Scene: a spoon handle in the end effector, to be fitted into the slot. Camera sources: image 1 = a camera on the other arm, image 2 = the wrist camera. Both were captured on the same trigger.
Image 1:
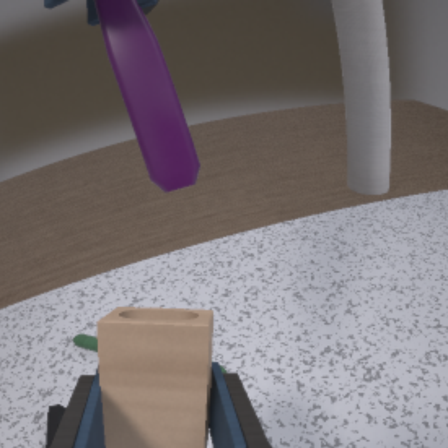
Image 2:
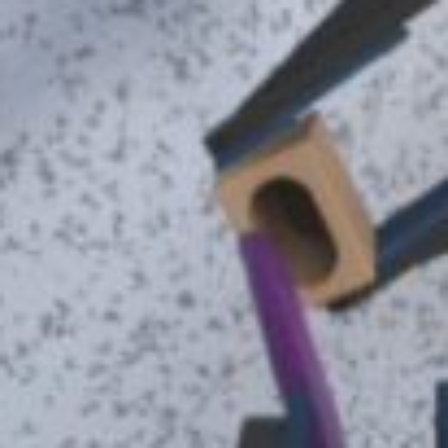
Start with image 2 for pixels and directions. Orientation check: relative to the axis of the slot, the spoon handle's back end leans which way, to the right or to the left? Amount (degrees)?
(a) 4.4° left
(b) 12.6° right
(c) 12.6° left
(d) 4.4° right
b

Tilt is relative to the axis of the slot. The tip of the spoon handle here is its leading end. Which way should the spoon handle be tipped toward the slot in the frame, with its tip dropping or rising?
dropping

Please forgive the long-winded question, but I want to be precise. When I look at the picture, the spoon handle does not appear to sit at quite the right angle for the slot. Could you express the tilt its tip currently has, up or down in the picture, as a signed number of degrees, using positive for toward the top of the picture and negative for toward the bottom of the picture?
+12.0°

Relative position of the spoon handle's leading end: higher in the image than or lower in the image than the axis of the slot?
higher

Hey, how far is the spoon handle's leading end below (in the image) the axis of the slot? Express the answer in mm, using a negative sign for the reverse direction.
-4.8
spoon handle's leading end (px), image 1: (180, 188)
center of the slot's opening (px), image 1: (158, 314)
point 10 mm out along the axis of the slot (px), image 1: (158, 274)
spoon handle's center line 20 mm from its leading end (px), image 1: (154, 110)
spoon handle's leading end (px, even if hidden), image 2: (262, 252)
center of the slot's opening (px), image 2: (293, 233)
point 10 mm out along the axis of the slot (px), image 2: (288, 248)
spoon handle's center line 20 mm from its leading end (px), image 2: (284, 323)
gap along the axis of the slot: 30.8 mm
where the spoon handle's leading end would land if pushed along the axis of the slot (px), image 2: (279, 205)
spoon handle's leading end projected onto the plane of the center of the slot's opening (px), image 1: (179, 315)
